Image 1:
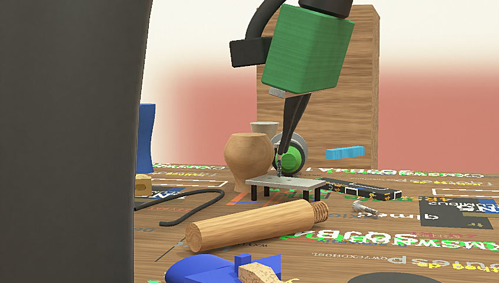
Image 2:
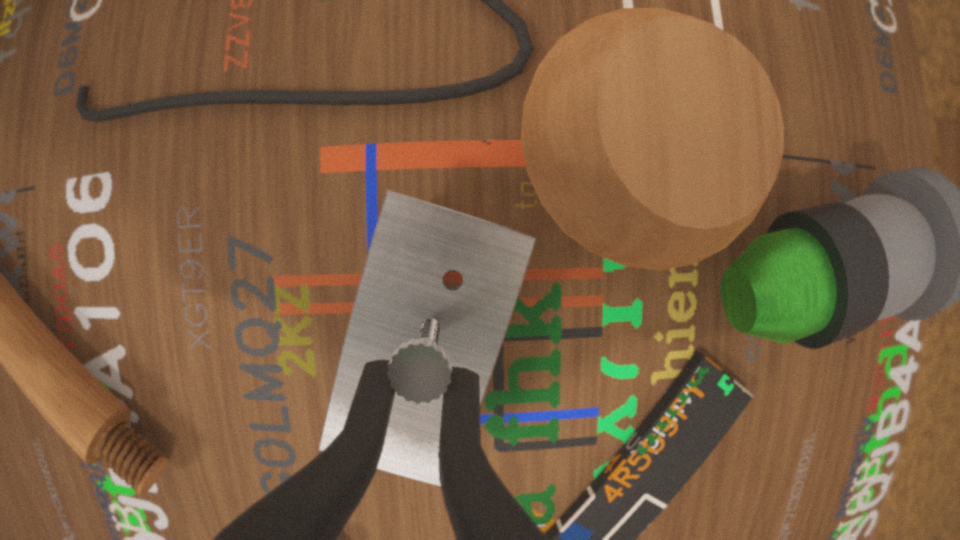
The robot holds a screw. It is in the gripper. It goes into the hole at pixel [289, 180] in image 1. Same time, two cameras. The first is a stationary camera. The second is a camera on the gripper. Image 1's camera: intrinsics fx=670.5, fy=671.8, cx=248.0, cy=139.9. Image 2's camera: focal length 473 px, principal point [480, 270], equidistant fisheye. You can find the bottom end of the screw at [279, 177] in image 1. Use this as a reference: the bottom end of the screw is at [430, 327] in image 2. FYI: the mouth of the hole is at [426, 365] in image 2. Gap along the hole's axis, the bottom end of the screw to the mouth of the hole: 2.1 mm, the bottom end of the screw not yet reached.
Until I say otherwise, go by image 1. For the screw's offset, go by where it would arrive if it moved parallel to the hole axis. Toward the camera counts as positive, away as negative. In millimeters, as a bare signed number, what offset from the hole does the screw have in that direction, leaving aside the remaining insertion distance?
-3.0
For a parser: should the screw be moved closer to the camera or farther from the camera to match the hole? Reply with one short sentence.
It should be moved closer to the camera.
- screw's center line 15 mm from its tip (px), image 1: [279, 160]
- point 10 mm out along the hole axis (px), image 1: [289, 168]
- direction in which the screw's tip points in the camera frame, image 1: [0.00, 0.99, 0.12]
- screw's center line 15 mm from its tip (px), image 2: [425, 346]
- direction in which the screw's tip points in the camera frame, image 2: [-0.04, -0.12, 0.99]
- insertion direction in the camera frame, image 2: [-0.05, -0.11, 0.99]
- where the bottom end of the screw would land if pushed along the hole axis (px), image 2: [431, 324]
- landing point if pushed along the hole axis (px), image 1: [279, 179]
